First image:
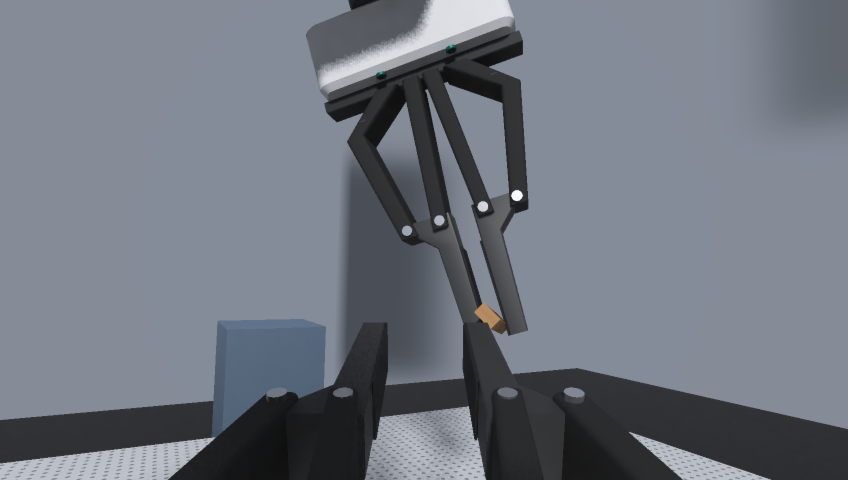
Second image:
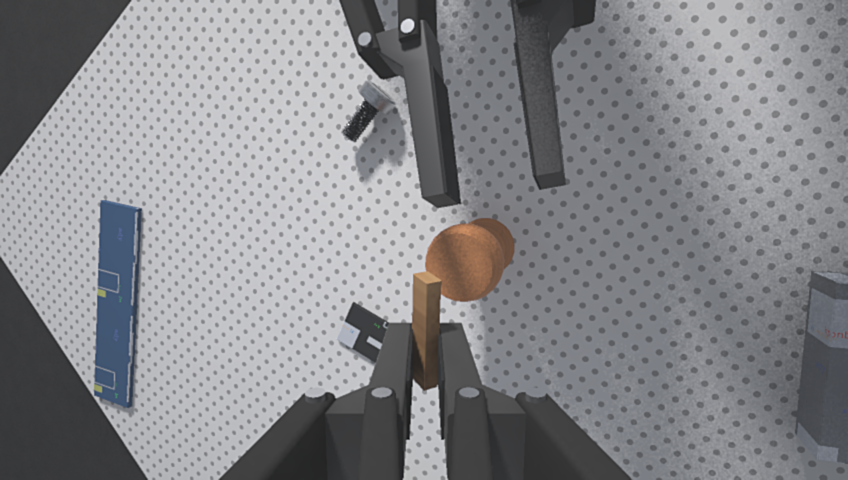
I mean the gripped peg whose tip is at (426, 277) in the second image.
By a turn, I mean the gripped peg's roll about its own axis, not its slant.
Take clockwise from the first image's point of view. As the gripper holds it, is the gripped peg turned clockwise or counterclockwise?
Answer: Counterclockwise
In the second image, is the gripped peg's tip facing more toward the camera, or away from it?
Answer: Toward
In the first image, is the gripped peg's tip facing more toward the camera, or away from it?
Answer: Toward
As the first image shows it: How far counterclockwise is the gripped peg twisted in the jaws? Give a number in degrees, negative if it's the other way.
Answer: 28.8
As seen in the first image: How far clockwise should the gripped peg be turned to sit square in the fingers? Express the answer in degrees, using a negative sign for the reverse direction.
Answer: 28.8
